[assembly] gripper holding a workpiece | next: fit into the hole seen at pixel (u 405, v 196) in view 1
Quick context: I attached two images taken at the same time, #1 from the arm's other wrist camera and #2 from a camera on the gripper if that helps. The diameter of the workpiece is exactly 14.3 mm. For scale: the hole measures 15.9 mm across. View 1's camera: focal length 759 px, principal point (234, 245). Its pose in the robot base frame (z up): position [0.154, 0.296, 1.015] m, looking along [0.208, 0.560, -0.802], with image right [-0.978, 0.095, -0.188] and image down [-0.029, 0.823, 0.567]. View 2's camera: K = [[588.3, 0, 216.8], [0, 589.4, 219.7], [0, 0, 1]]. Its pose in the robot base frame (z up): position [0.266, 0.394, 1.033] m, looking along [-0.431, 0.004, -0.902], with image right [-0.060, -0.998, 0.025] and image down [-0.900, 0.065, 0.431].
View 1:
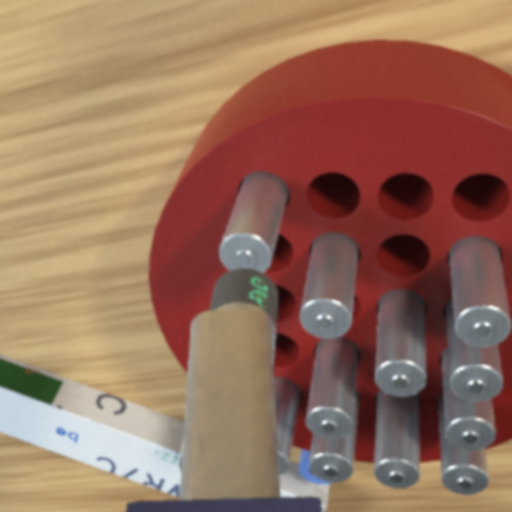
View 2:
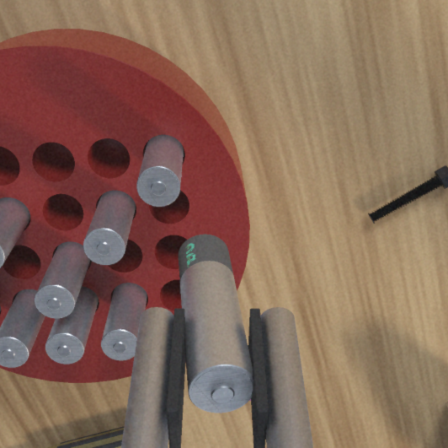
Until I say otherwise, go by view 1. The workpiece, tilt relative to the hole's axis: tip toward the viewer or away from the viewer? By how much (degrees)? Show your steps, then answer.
If it were straight, the workpiece would be seen about 40° from end-on
It's seen about 35° from end-on
Its tail end leans 40 - 35 = 5° toward the viewer, so its tip points away from the viewer
Answer: 5° away
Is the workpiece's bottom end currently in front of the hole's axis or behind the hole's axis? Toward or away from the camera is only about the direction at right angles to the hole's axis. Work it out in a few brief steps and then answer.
View 1: tip at (245, 294), hole at (405, 196)
View 2: tip at (203, 254), hole at (174, 252)
Let g be the gap along the axis, d the offset away from view 1's camera, and s the offset to the right in view 1
s ≈ -35.8 mm
In view 1 it looks 21.3 mm out along the axis: 0.52 g + 0.85 d + 0.13 s = 21.3
In view 2 it looks 8.3 mm across the axis (right is positive): -1.0 d + 0.03 s = 8.3
Solving: g = 65.2 mm, d = -9.4 mm
Answer: in front
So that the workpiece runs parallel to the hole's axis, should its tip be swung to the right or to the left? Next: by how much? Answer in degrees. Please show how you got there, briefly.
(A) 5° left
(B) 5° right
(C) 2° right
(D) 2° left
Tip at (245, 294)
10 mm back along its center line: (241, 322)
If it were straight, that would be at (237, 324)
The difference has a component of 4.5 px to the right
At about 4.77 px/mm, that's 4.5 / 4.77 = 0.9 mm
Its tail end leans asin(0.9 / 10) = 5° that way, so its tip points to the left
Answer: B
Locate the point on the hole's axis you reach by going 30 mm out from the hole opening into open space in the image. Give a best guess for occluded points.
(404, 257)
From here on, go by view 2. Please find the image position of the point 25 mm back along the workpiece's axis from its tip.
(211, 312)
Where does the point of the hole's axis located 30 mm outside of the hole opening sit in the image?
(170, 292)
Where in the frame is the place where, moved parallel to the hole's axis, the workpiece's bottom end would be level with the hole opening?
(202, 171)
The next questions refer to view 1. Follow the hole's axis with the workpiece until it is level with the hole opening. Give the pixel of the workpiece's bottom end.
(285, 152)
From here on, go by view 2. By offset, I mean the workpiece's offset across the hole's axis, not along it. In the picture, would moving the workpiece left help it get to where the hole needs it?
Yes
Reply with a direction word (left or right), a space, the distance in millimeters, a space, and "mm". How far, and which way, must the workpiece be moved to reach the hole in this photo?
left 9.8 mm
